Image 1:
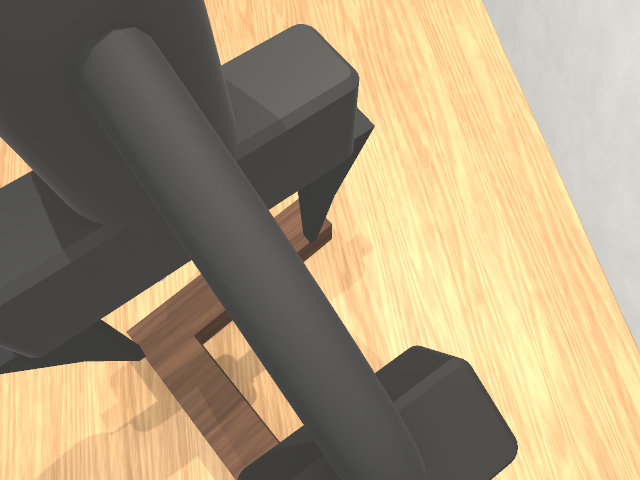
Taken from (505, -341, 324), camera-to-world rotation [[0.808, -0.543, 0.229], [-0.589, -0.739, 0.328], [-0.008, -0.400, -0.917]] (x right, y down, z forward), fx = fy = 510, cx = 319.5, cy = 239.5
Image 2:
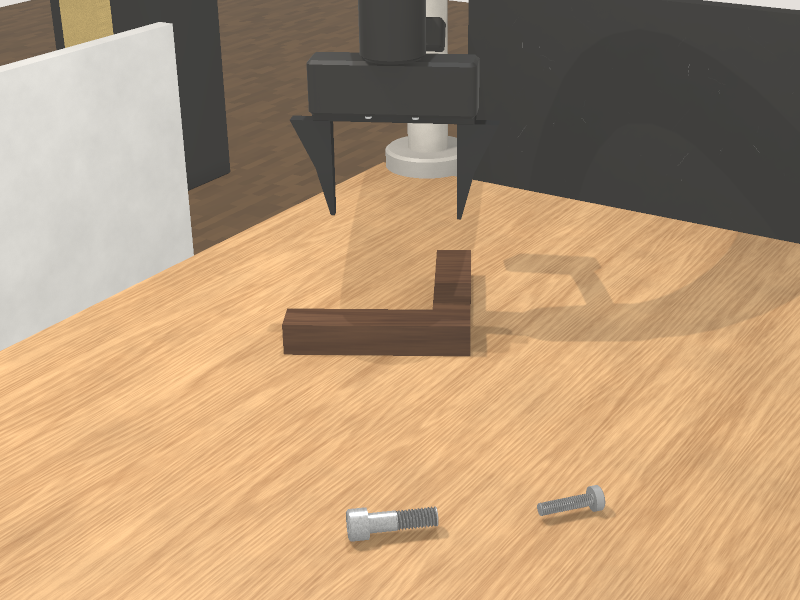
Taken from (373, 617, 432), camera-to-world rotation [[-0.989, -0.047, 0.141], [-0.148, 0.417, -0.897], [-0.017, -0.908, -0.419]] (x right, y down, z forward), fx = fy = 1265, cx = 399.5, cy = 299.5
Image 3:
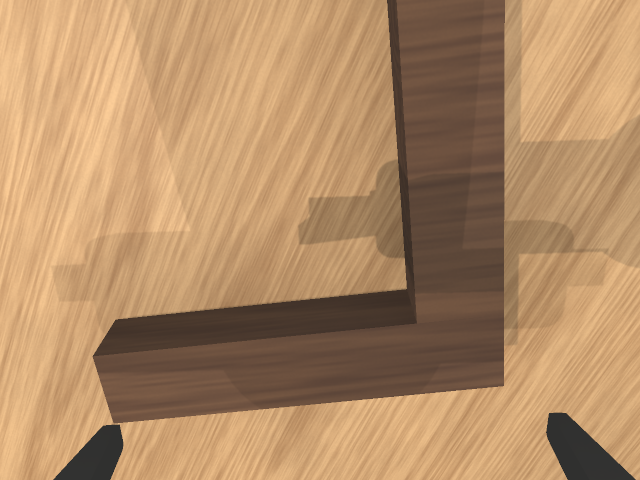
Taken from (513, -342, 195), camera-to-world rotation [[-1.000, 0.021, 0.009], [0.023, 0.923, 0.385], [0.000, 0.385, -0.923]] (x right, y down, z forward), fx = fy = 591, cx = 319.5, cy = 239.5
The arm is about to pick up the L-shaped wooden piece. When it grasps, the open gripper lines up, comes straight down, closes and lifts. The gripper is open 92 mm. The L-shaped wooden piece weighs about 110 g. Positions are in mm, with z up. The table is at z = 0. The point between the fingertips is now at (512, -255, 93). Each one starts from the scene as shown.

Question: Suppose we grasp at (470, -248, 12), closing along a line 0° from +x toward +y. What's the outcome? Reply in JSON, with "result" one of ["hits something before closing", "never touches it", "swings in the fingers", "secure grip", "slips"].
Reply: {"result": "secure grip"}

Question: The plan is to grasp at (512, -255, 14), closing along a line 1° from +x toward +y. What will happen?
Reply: A finger hits the L-shaped wooden piece on the way in.

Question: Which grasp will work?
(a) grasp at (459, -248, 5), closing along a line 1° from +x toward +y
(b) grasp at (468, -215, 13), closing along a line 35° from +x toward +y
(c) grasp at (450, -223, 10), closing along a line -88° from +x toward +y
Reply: (a)

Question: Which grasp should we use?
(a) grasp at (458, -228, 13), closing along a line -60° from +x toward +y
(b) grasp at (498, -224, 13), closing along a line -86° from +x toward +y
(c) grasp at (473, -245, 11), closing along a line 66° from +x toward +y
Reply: (b)

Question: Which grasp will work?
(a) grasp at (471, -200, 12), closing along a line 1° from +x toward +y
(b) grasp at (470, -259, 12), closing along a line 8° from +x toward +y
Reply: (b)

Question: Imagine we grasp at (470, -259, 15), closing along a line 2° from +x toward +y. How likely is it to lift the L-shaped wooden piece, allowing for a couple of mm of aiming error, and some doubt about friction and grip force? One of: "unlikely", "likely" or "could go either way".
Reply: likely

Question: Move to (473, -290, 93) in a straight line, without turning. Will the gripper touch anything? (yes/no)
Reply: no

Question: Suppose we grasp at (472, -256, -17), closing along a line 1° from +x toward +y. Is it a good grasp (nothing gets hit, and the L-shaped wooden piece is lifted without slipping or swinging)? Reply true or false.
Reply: false
